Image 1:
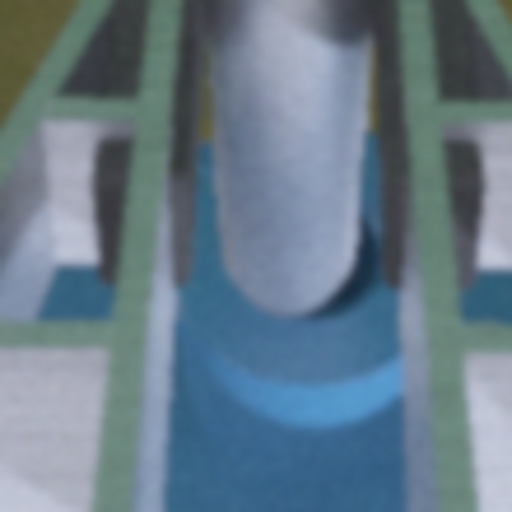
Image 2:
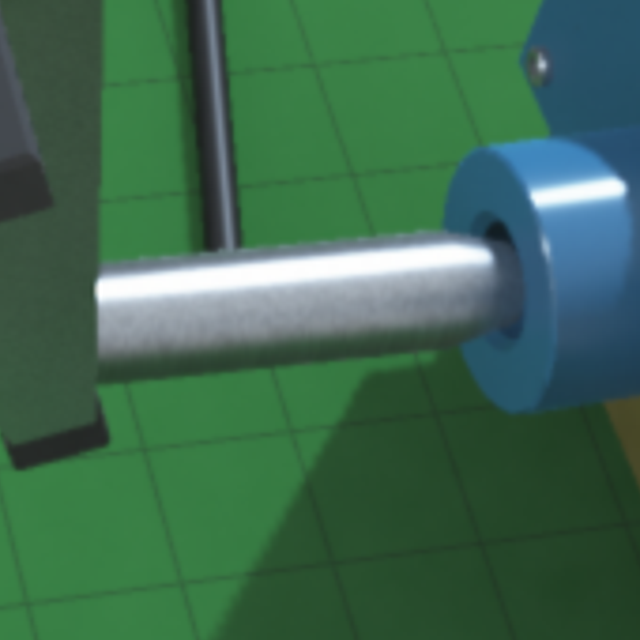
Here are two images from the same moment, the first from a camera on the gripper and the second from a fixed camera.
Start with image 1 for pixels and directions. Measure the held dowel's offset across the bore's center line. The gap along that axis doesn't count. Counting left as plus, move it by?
-2.7 mm
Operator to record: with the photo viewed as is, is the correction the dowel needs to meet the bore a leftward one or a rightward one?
Rightward
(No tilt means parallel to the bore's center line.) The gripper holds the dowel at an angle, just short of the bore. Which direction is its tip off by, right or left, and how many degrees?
Left, 2 degrees
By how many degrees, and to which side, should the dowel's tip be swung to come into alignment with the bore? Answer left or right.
2 degrees, right
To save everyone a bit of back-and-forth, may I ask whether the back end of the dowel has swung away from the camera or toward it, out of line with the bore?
Toward
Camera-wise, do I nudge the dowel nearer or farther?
farther
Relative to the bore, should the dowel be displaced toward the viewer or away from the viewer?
Away from the viewer
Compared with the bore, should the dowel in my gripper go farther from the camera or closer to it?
It should go farther from the camera.
